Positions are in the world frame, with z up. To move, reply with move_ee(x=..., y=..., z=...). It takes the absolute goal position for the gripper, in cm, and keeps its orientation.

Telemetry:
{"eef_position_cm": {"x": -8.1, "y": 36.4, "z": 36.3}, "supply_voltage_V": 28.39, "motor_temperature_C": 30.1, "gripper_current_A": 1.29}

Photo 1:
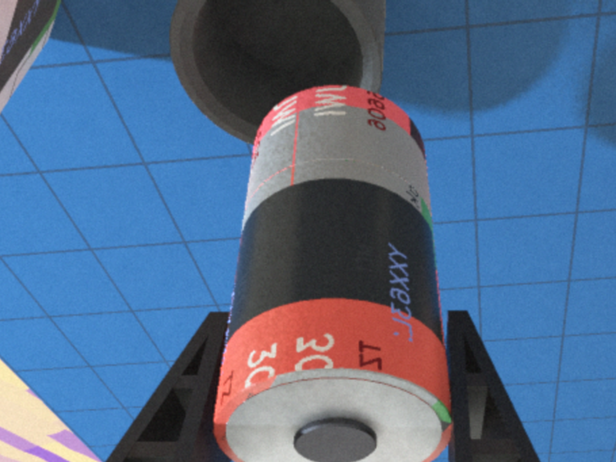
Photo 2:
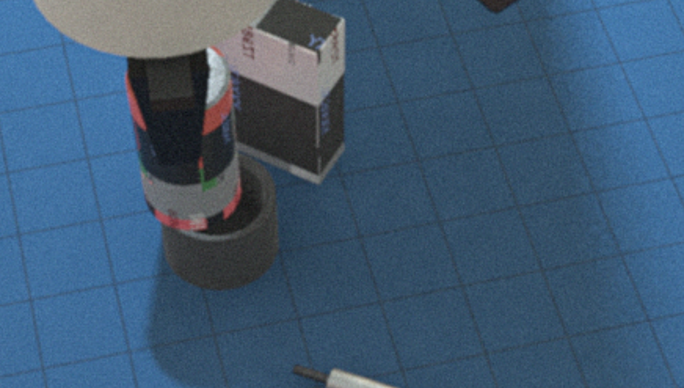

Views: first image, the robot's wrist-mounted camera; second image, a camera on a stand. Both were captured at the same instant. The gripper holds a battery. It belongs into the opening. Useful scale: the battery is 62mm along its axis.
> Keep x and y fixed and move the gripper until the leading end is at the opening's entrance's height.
move_ee(x=-8.1, y=36.4, z=34.4)
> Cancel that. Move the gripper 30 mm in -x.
move_ee(x=-11.1, y=36.4, z=36.3)
